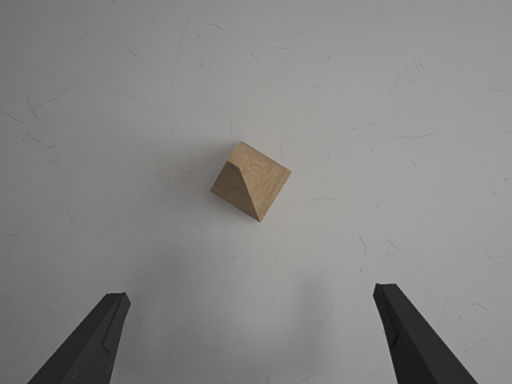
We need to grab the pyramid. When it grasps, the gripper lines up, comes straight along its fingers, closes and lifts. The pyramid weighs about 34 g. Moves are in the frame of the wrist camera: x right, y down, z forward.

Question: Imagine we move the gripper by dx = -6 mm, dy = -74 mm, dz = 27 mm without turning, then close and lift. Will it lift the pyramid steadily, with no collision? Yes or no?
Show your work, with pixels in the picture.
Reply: Open fingertips: [140, 122] and [339, 111]
Their height above the table: 65 mm
Way in: clear.
The fingers overlap it by 34 mm from their tips.
Width at the pads: 12 mm
Once gripped, the pads press on it about 20° from head-on.
Weight: about 34 g
Center of mass: [248, 176]
The pads can hold that.
Answer: Yes

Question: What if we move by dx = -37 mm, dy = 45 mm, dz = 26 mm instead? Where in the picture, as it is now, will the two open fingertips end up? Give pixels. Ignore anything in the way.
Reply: [74, 372] and [271, 367]

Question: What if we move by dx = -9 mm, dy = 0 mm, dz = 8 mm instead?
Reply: [115, 290] and [344, 283]

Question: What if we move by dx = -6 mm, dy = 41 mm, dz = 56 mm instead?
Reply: [158, 335] and [323, 330]

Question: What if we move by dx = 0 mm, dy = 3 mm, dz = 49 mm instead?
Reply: [166, 272] and [338, 265]

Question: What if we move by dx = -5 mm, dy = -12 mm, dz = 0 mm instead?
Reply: [115, 267] and [360, 257]

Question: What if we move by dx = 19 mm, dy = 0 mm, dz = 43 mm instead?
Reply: [198, 270] and [378, 263]

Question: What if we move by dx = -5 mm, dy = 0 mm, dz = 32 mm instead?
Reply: [144, 274] and [336, 267]
